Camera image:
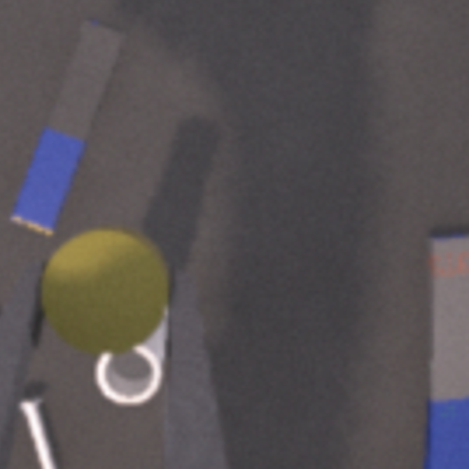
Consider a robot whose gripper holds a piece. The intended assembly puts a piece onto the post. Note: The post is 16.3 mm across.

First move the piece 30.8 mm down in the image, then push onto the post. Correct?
Yes. It's already straight, so go ahead.
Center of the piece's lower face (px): [112, 282]
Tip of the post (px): [128, 374]
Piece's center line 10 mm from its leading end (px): [107, 289]
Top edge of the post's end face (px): [128, 343]
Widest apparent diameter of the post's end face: 63 px
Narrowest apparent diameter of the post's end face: 59 px
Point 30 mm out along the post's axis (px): [119, 407]
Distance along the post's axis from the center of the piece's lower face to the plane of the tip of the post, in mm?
Can't tell exactly from this far: roughly 32 to 53 mm. A closer look would settle it.
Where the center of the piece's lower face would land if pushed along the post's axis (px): [128, 257]
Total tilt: 0°
